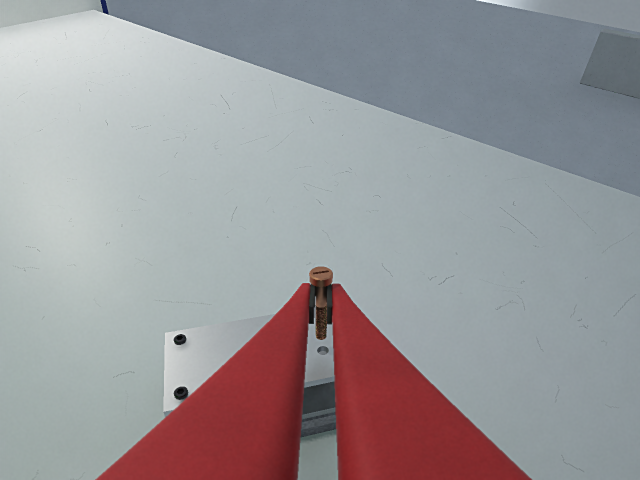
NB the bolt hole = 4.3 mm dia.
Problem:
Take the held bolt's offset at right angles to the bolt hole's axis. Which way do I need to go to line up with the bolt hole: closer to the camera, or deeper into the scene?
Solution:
Deeper into the scene.
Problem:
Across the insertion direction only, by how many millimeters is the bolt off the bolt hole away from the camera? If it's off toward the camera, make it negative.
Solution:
-0.8 mm
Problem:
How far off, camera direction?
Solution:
0.8 mm too close to the camera.
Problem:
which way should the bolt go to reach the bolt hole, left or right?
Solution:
right
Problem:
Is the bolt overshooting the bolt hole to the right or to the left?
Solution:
left
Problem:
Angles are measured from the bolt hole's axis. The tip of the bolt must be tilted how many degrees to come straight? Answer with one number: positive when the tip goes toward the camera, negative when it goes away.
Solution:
-3°
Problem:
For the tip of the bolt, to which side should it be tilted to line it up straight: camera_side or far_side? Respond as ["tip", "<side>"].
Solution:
["tip", "far_side"]
